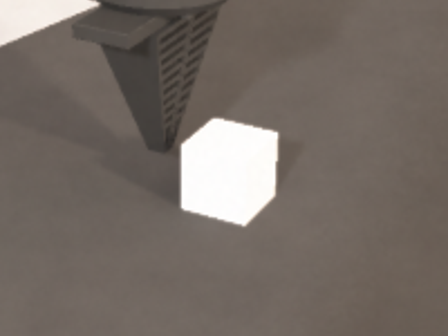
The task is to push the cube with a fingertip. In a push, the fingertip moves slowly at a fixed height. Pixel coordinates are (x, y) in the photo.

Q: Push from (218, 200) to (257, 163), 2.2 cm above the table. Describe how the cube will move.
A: It slides, and turns counterclockwise by about 35° (seen from above).
